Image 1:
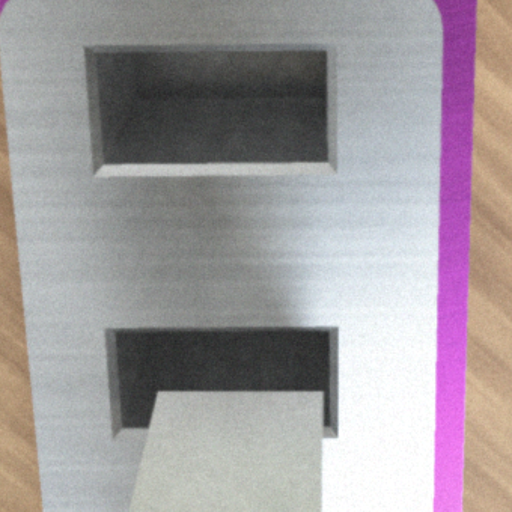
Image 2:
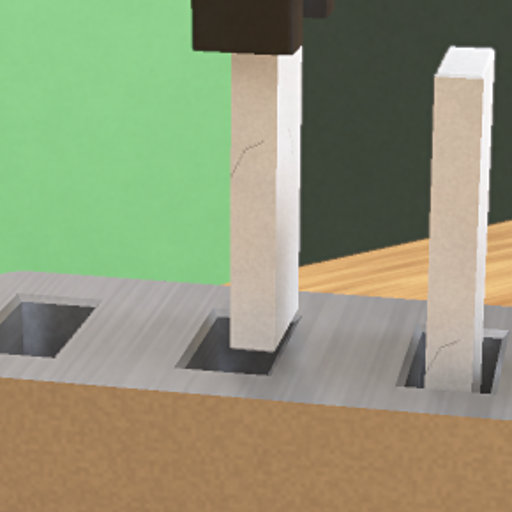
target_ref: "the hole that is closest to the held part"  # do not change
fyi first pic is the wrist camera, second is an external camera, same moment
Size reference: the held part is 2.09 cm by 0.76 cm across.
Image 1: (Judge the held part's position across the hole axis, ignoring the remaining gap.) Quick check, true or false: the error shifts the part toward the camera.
False
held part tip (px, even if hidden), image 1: (241, 415)
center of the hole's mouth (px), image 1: (223, 384)
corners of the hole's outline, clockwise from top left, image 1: (113, 336), (329, 334), (330, 431), (120, 433)
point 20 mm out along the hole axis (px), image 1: (210, 472)
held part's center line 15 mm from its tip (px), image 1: (233, 483)
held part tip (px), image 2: (264, 329)
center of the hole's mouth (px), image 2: (240, 340)
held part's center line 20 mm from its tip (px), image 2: (265, 218)
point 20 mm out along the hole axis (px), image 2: (241, 229)
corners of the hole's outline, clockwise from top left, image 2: (217, 310), (294, 316), (265, 372), (182, 366)
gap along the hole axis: 1 mm
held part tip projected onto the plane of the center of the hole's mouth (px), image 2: (264, 337)
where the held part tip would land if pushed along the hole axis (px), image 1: (241, 410)
